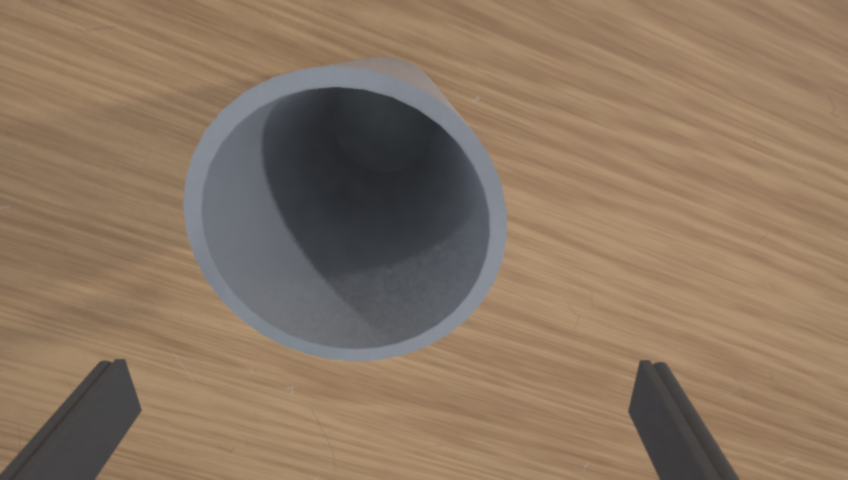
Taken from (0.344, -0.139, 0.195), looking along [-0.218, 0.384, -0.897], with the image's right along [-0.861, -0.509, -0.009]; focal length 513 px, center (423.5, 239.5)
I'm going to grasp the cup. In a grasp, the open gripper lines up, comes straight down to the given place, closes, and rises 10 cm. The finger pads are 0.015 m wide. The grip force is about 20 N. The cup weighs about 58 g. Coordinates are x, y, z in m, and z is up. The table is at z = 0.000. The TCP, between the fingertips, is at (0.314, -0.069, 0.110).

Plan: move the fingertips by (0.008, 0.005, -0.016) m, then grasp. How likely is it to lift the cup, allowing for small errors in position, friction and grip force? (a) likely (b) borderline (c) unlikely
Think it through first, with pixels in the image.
Open fingertips: (131, 340) and (569, 341)
Their height above the table: 0.094 m
Way in: clear.
The fingers overlap it by 0.007 m from their tips.
They only catch its edge, so the first finger pushes it aside.
Answer: c

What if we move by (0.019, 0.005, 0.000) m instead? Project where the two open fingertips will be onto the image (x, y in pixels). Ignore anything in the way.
(37, 364) and (543, 365)

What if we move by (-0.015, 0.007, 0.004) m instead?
(182, 444) and (672, 446)

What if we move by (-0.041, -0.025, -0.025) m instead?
(367, 315) and (784, 316)

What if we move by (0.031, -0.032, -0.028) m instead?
(105, 150) and (577, 149)

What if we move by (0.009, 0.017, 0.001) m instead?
(71, 422) and (554, 423)

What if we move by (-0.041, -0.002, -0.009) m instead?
(319, 420) and (752, 421)
